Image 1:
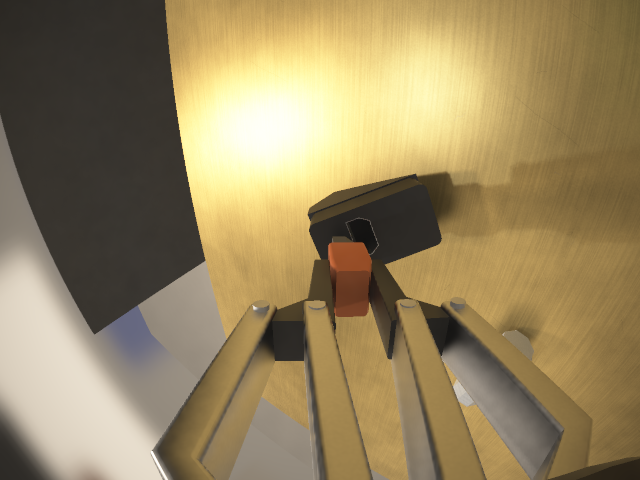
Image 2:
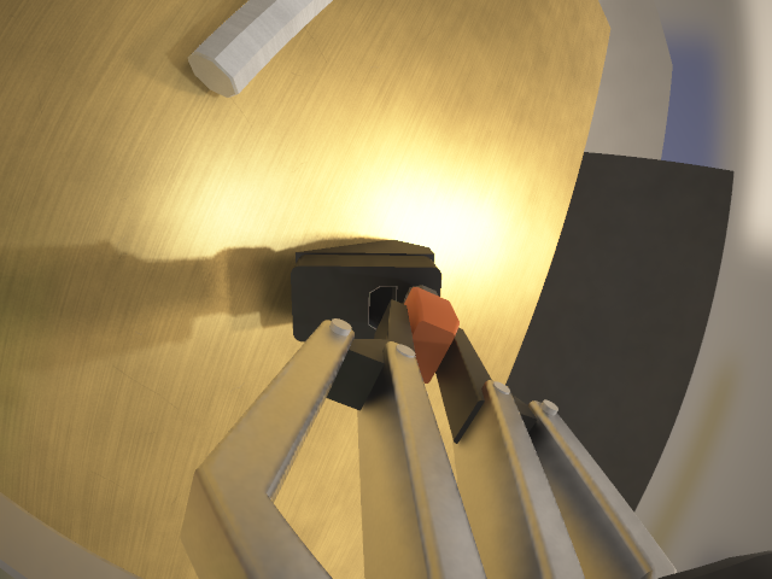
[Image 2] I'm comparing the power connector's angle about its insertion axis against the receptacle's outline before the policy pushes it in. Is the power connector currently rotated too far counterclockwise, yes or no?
No.
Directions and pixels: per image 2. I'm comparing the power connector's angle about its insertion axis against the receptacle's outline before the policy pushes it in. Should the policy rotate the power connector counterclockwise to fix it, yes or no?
Yes.
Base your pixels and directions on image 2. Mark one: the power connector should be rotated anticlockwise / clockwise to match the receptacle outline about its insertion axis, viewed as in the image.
anticlockwise
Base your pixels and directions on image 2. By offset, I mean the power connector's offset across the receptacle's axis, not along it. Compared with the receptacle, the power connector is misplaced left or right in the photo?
Right
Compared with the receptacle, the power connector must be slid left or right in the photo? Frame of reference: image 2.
Left
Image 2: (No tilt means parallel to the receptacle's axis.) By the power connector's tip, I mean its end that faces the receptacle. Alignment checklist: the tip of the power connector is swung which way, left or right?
right
